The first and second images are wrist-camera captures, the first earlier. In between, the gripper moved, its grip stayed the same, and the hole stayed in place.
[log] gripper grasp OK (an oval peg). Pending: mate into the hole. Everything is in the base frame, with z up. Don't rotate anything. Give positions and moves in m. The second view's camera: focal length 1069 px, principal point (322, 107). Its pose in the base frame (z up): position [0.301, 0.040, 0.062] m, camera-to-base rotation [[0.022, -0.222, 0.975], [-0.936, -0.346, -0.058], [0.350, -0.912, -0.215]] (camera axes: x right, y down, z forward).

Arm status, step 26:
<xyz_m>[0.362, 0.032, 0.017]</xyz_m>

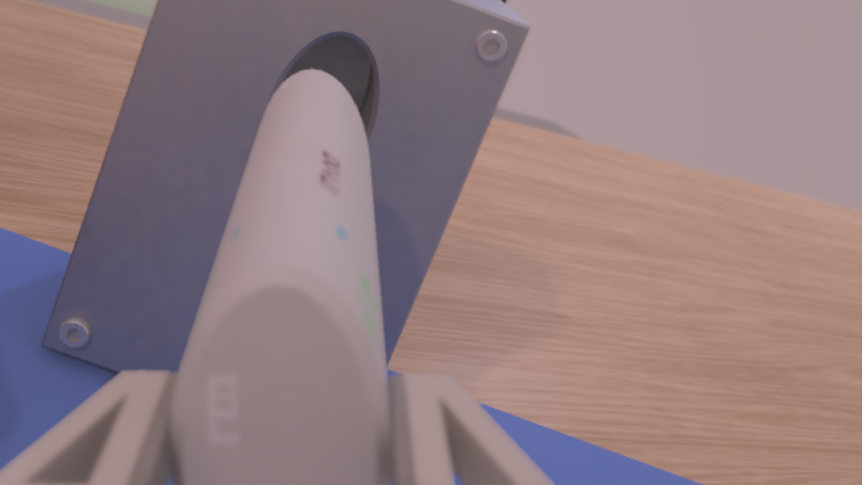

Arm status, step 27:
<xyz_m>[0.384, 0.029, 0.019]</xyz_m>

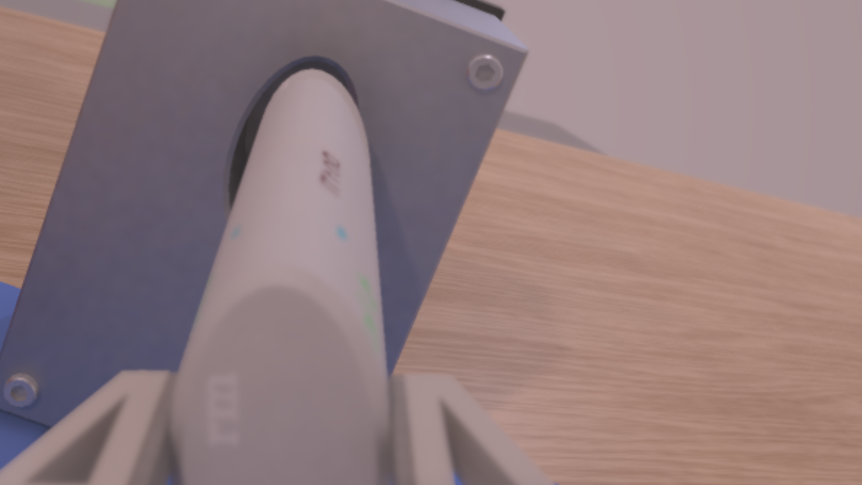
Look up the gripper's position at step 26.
[0.362, 0.032, 0.017]
